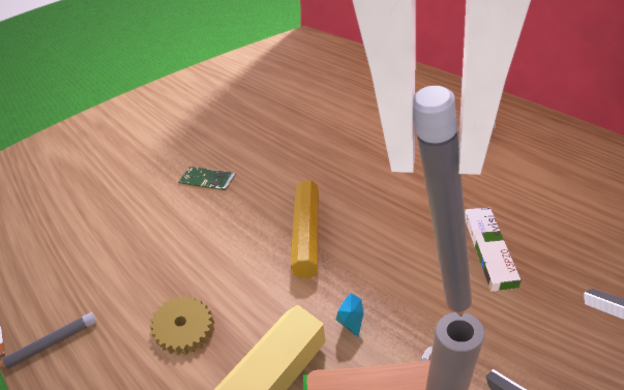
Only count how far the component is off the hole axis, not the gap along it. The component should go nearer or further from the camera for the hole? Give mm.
Nearer, 1.2 mm.

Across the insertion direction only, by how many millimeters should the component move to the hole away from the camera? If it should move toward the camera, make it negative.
-1.2 mm

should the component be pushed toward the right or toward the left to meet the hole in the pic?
toward the right

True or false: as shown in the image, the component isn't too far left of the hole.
False

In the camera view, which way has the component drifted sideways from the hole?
To the left

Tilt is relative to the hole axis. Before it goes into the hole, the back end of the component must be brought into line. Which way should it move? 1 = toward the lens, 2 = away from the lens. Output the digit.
2

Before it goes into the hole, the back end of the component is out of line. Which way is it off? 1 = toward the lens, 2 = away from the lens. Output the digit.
1

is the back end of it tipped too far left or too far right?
left

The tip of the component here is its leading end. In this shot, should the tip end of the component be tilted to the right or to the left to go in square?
It should be tilted to the left.

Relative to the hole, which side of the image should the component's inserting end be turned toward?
Left
